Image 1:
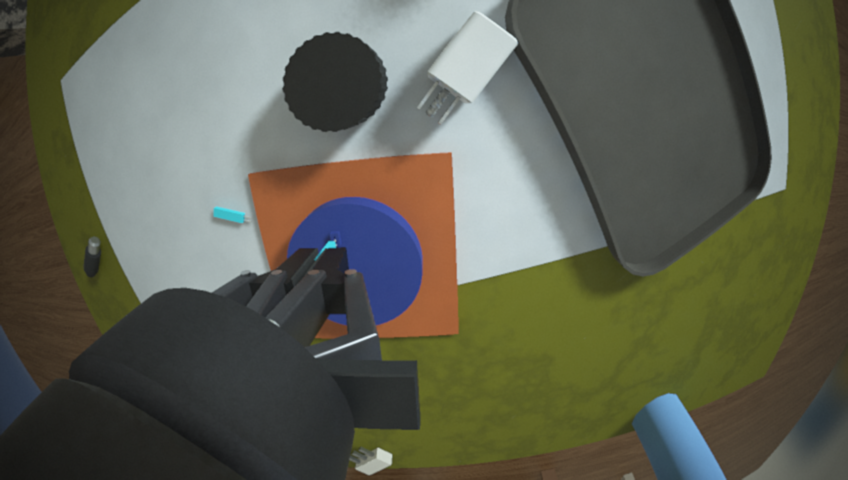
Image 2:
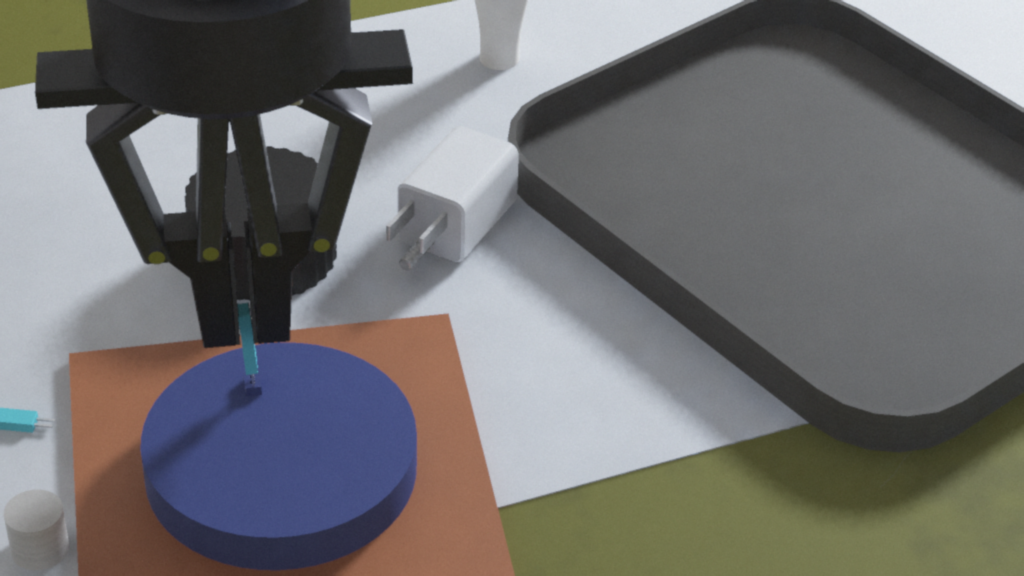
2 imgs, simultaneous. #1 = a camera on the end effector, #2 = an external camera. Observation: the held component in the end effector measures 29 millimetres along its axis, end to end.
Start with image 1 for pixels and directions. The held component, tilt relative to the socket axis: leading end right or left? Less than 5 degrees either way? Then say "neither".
neither
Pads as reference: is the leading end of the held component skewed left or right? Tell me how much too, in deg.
3 degrees right
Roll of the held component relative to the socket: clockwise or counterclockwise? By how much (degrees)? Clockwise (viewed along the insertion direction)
Unclear from this view: probably between 15 degrees clockwise and 17 degrees counterclockwise. I'd look again from closer, or from another side.
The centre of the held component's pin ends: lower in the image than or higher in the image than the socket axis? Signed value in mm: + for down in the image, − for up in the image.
1.5
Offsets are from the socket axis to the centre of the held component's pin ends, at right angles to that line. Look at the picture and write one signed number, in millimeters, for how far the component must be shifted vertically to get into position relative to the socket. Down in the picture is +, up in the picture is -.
-1.5 mm
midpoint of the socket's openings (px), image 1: (334, 239)
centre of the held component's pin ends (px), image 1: (335, 242)
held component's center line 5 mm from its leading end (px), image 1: (333, 246)
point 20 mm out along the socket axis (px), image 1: (325, 255)
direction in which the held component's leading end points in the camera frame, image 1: [0.05, -0.37, 0.93]
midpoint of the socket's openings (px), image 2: (252, 379)
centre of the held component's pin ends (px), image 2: (253, 382)
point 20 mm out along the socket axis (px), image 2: (248, 330)
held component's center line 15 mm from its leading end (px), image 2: (248, 345)
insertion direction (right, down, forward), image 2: [-0.03, 0.76, 0.65]
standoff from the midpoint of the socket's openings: 0.2 mm
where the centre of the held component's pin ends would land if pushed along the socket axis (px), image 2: (253, 382)
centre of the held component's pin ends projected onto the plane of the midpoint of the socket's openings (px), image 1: (335, 242)
